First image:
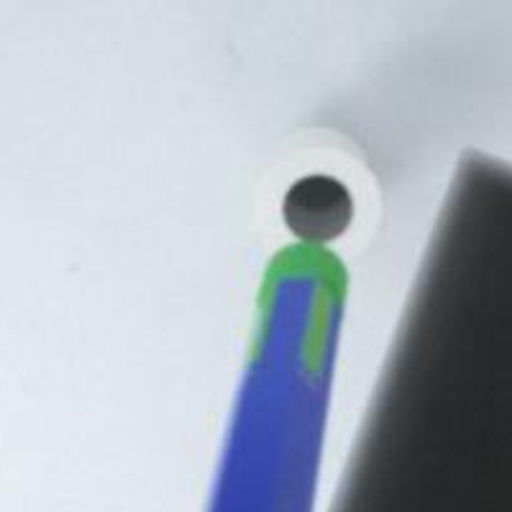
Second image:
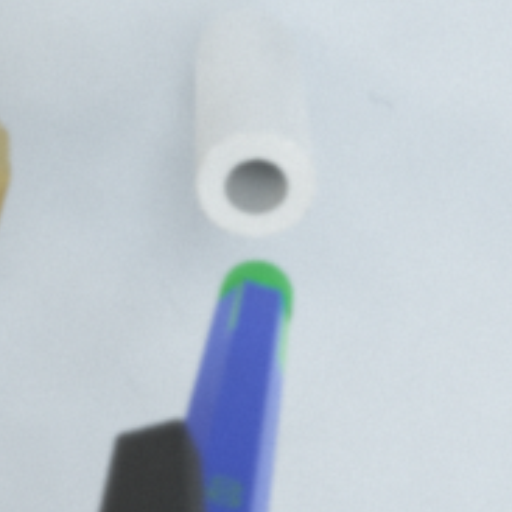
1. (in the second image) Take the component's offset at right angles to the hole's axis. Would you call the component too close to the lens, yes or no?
Yes
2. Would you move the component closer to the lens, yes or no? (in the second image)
No
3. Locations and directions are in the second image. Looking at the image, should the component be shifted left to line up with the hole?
No
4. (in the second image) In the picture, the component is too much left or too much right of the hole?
Too much left
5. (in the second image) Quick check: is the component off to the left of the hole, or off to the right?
It's off to the left.
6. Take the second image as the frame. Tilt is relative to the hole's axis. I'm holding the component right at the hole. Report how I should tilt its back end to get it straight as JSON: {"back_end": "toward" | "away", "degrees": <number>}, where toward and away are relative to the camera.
{"back_end": "away", "degrees": 16}
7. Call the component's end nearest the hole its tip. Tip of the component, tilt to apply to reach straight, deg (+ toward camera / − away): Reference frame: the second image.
16°
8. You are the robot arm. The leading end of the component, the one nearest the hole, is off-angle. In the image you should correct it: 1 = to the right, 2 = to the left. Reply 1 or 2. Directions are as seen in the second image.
2
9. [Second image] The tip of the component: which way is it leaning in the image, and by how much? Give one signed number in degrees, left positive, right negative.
-4°
